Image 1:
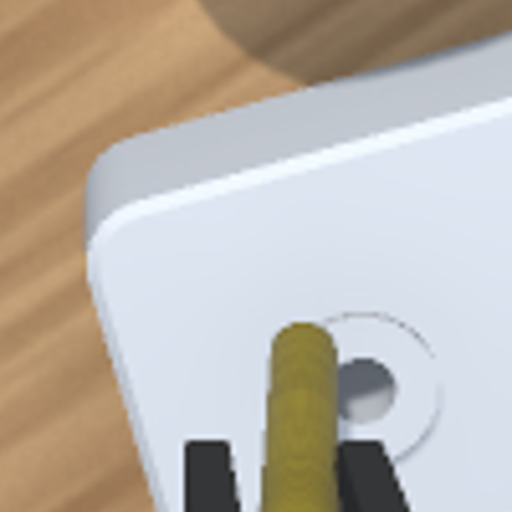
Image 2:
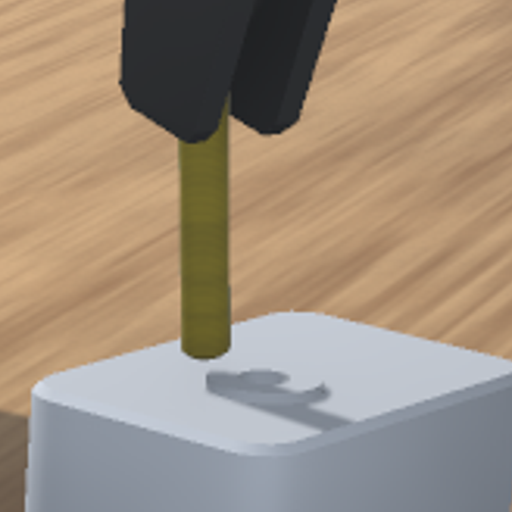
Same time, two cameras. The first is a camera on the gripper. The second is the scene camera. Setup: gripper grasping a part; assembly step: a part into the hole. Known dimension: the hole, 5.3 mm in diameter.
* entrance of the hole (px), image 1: (361, 391)
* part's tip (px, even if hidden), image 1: (303, 350)
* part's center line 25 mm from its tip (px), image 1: (300, 486)
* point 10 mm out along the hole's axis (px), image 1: (380, 441)
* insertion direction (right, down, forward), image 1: [0.00, -0.16, 0.99]
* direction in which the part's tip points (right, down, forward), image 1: [0.12, -0.16, 0.98]
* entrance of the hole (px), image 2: (264, 377)
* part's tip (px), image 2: (206, 353)
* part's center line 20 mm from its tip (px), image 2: (203, 161)
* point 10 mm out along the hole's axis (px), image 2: (273, 280)
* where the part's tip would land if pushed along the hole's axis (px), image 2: (204, 372)
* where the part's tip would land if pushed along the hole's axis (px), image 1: (300, 341)

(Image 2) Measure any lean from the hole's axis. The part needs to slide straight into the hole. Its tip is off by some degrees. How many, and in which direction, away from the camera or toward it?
4.3 degrees, away from the camera.

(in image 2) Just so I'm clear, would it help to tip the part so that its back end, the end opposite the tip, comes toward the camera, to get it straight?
No

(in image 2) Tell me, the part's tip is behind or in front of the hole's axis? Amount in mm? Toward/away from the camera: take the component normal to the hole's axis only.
behind, 0.3 mm

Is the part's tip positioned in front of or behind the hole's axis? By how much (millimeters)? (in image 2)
behind, 0.3 mm

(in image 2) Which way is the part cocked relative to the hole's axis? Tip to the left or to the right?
right

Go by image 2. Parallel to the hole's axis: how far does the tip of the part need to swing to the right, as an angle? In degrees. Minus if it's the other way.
-5.1
